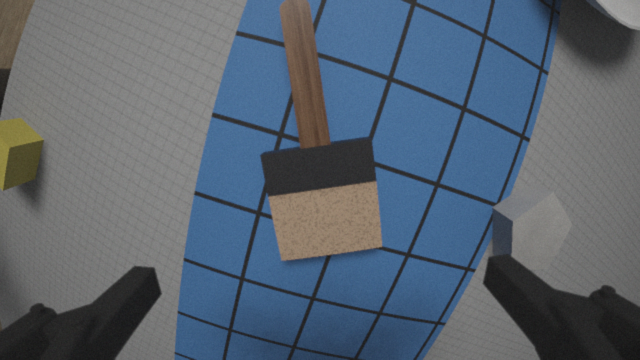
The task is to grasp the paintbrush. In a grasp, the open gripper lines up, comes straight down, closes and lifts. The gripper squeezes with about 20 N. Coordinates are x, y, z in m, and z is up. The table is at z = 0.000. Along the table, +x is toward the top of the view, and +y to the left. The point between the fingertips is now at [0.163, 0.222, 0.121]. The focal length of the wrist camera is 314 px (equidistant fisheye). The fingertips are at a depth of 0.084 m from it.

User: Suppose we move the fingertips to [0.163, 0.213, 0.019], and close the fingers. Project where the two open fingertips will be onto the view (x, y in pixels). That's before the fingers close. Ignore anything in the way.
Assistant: [250, 191] and [417, 185]

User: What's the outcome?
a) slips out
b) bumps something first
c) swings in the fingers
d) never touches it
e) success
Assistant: d

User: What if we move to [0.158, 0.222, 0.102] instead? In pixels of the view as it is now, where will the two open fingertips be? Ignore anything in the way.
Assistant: [183, 268] and [459, 259]

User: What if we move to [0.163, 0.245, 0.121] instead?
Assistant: [102, 273] and [417, 277]

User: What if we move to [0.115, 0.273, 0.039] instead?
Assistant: [160, 272] and [318, 276]

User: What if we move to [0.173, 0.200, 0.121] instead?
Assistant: [221, 259] and [545, 237]
